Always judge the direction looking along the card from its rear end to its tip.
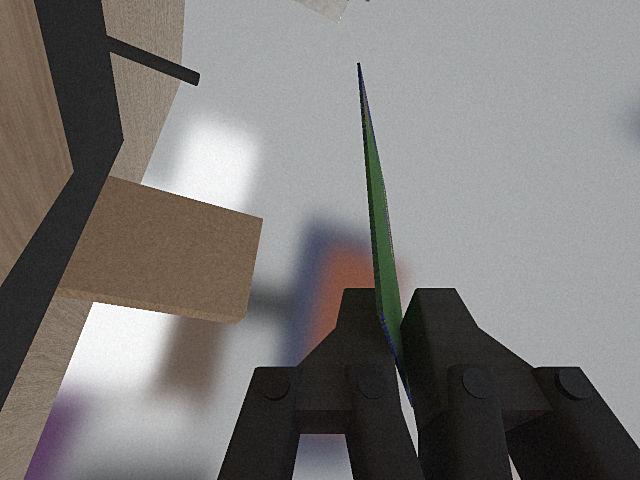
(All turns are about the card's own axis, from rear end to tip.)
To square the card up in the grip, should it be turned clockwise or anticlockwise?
Clockwise
